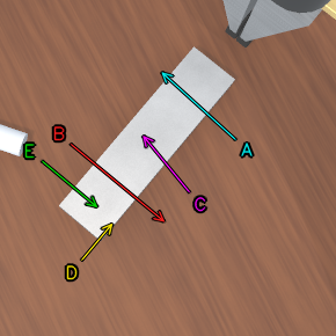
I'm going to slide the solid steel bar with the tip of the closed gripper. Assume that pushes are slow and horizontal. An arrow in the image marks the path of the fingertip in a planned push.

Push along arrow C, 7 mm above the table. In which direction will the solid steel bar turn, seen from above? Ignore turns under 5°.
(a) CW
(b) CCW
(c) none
c
